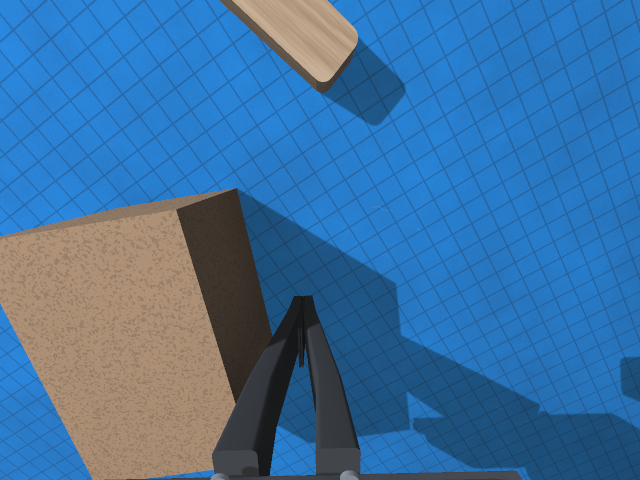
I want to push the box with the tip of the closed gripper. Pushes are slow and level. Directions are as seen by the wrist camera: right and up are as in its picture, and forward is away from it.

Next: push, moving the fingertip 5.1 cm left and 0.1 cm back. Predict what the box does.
It slides, and turns clockwise by about 15° (seen from above).
